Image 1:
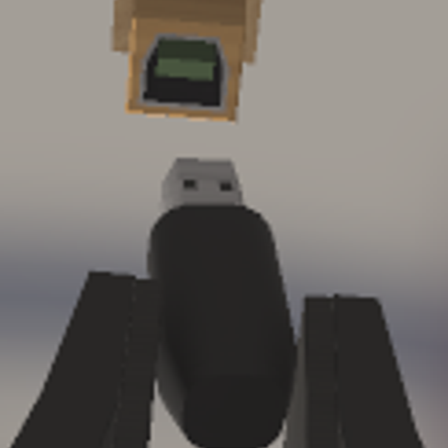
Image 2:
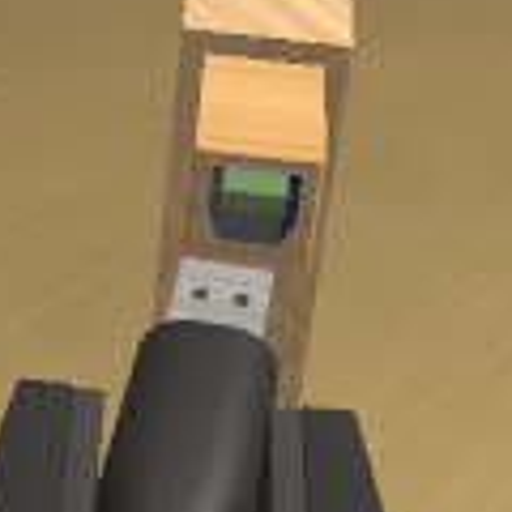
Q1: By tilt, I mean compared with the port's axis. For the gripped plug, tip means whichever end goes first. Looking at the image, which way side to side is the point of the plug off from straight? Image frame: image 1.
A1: Left
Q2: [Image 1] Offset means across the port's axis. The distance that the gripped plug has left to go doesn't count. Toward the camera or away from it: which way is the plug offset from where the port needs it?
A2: Away
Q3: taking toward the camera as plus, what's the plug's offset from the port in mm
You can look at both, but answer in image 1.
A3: -2.6 mm
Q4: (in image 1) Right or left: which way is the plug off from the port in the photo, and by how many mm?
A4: Right, 2.2 mm
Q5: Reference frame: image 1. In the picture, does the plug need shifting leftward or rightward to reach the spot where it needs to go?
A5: It needs shifting leftward.
